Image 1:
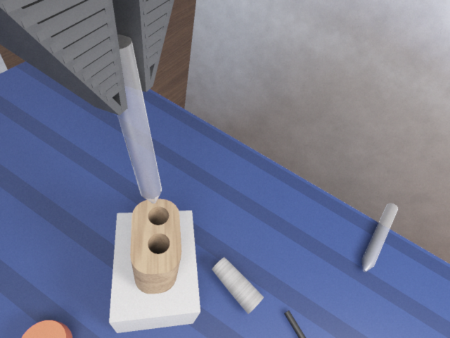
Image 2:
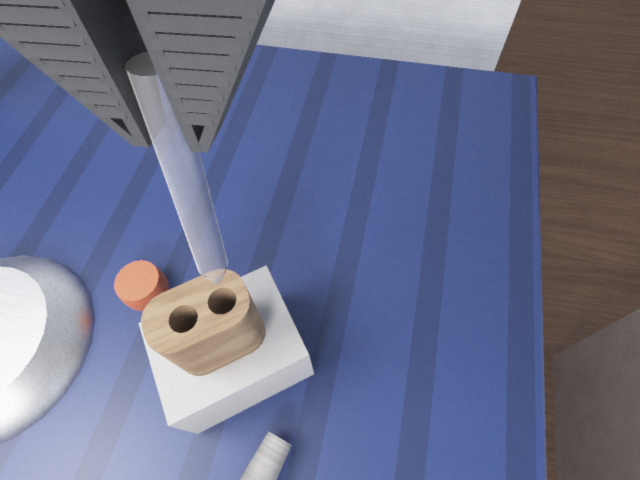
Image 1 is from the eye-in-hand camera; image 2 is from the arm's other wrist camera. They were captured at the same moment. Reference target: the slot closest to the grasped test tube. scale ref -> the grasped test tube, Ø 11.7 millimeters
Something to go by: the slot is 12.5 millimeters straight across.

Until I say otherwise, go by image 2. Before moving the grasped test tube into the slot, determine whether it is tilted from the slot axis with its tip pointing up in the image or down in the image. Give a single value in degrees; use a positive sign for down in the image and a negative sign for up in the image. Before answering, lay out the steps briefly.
Tip at [217, 280]
50 mm back along its center line: [190, 193]
If it were straight, that would be at [176, 216]
The difference has a component of 24.7 px up in the image
At about 2.71 px/mm, that's 24.7 / 2.71 = 9.1 mm
Its rear end leans asin(9.1 / 50) = 10° that way, so its tip points down in the image
Answer: 10
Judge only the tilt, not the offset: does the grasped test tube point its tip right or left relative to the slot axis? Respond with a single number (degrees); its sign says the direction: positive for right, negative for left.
-3
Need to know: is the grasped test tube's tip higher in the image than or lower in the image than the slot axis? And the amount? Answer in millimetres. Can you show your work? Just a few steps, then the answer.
Tip at [217, 280], slot at [222, 300]
Gap along the axis ≈ 13.3 mm
Pushed straight in, it lands at [225, 292]
Its miss has a component of 8.1 px up in the image
Scale that way ≈ 2.17 px/mm
Offset = 8.1 / 2.17 = 3.7 mm
Answer: 3.7 mm higher
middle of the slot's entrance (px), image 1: [158, 215]
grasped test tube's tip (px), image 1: [153, 201]
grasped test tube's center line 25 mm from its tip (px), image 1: [146, 172]
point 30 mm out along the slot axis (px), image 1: [159, 190]
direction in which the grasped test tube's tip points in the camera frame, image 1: [-0.03, 0.67, 0.74]
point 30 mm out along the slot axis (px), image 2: [202, 272]
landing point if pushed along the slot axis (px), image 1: [153, 212]
